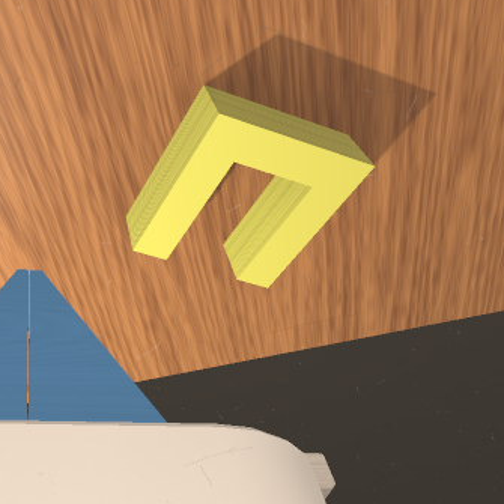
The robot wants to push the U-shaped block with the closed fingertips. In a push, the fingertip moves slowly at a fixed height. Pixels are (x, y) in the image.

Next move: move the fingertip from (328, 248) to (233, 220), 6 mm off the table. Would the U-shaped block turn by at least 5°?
Yes

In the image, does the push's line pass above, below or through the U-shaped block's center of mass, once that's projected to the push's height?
Below it

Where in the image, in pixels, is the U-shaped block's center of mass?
(245, 184)

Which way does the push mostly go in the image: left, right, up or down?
left
